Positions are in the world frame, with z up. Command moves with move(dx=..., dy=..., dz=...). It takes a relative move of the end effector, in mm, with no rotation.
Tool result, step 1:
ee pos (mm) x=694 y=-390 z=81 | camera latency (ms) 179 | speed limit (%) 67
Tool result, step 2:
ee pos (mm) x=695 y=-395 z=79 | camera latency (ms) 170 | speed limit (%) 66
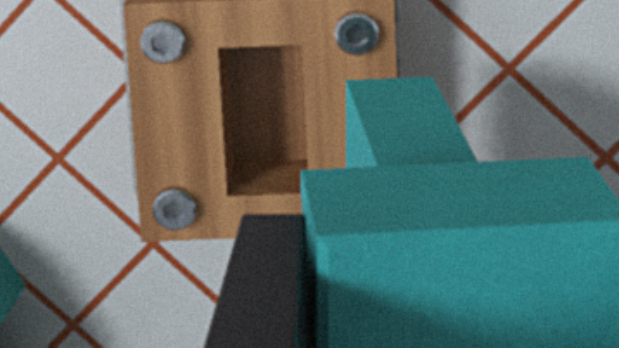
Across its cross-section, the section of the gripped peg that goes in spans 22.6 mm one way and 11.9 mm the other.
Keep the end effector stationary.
move(dx=0, dy=0, dz=0)
